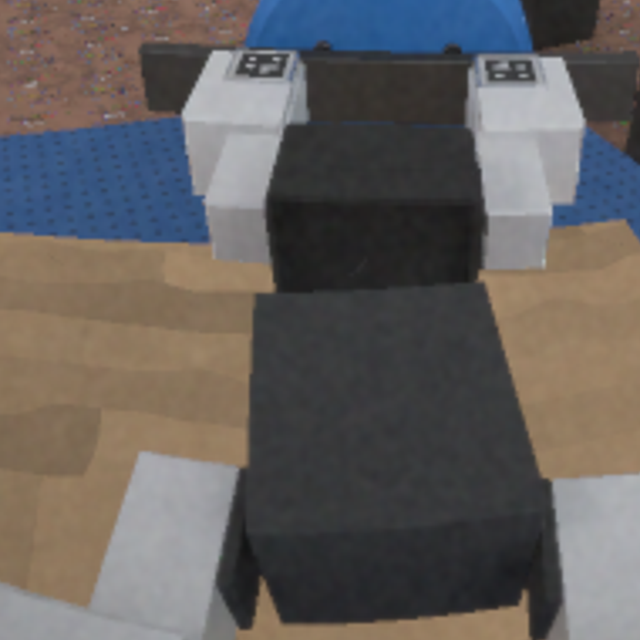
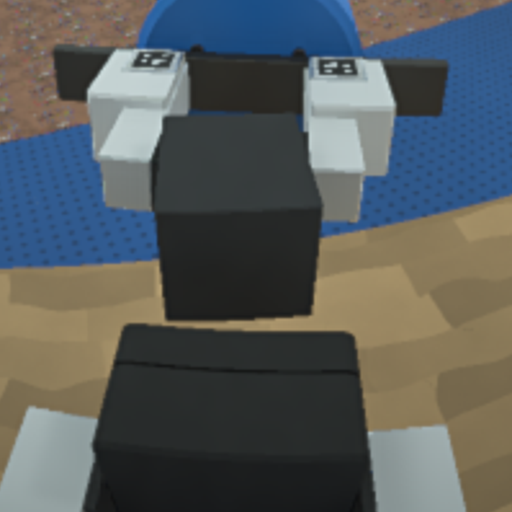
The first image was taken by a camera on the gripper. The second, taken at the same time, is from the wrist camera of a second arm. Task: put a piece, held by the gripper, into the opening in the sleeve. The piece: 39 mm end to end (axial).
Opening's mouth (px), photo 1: (374, 275)
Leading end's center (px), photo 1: (372, 358)
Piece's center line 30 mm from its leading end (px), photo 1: (393, 524)
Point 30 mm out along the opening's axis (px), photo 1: (366, 403)
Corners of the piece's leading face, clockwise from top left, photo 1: (257, 293), (481, 281), (469, 406), (279, 418)
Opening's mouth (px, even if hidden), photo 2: (238, 394)
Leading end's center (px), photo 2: (239, 271)
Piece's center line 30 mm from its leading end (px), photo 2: (230, 187)
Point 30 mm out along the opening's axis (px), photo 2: (244, 282)
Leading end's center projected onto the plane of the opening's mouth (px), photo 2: (232, 371)
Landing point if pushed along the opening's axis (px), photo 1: (378, 248)

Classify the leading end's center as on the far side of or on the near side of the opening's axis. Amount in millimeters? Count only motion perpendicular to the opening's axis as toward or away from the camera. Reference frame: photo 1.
Near side, 7.3 mm
